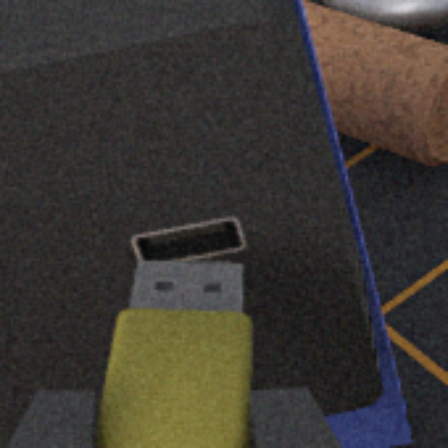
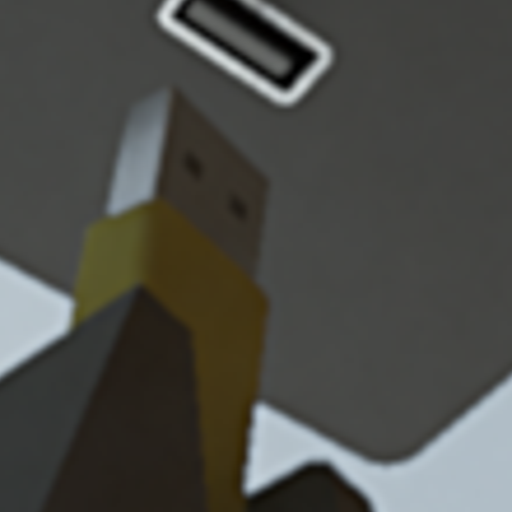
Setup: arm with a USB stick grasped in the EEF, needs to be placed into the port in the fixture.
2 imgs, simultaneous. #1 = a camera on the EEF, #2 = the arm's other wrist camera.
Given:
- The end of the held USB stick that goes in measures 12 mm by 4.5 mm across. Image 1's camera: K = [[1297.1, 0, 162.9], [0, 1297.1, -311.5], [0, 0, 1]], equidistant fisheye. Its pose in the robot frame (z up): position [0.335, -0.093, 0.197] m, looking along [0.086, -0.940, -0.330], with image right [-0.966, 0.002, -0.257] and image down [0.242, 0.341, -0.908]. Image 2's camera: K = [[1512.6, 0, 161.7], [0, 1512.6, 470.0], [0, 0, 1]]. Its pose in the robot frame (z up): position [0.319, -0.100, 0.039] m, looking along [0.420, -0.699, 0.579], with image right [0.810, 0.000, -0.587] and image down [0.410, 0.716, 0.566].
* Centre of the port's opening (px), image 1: [188, 242]
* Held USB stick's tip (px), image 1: [190, 277]
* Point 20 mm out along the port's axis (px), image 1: [191, 364]
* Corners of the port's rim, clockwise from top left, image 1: [134, 238], [234, 219], [243, 246], [144, 265]
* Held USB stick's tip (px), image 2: [201, 143]
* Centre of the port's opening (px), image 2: [246, 36]
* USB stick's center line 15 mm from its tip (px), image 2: [175, 295]
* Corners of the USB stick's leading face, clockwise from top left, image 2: [128, 106], [173, 81], [272, 178], [227, 200]
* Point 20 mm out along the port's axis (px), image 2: [257, 181]
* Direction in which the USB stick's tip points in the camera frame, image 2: [0.14, -0.84, 0.53]
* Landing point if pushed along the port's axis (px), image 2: [199, 69]
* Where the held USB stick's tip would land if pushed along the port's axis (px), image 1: [189, 215]
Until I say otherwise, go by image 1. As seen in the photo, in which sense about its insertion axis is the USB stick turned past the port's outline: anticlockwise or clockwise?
clockwise
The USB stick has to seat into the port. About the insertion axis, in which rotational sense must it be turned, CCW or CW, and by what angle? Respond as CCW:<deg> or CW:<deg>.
CCW:14
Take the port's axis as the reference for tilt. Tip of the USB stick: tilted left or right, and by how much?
Right by 4°
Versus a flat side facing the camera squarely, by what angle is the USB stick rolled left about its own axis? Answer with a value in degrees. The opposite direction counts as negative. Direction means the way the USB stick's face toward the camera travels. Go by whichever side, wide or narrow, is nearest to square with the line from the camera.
4
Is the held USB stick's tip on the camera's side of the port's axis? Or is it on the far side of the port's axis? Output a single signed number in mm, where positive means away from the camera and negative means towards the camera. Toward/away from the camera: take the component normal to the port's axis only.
-5
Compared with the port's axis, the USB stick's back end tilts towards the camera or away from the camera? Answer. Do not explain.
Towards
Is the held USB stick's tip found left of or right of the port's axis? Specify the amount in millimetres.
0 mm
